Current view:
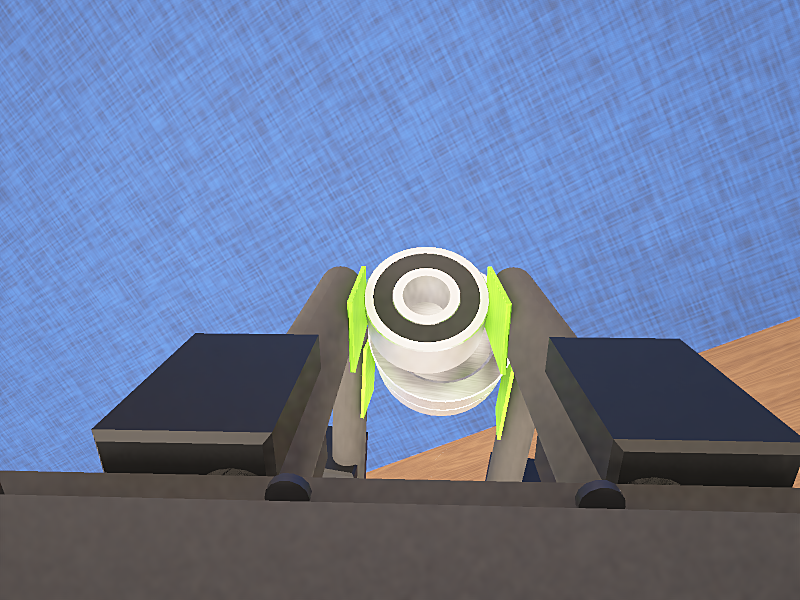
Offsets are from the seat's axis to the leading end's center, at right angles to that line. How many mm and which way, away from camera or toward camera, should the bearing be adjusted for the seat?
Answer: 2.7 mm away from the camera.

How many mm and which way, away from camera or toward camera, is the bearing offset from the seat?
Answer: 2.7 mm toward the camera.

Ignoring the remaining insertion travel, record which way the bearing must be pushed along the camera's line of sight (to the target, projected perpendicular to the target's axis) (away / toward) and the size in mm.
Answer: Away, 2.7 mm

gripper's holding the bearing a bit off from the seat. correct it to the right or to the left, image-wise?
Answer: to the right

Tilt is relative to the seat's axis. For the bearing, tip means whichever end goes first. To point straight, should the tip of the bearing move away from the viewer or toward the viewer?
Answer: away
